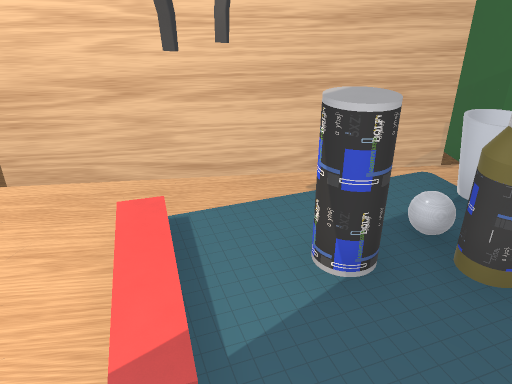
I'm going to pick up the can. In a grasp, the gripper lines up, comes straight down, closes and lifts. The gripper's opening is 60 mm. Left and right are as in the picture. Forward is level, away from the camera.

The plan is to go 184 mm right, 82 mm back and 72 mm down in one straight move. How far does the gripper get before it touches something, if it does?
About 124 mm
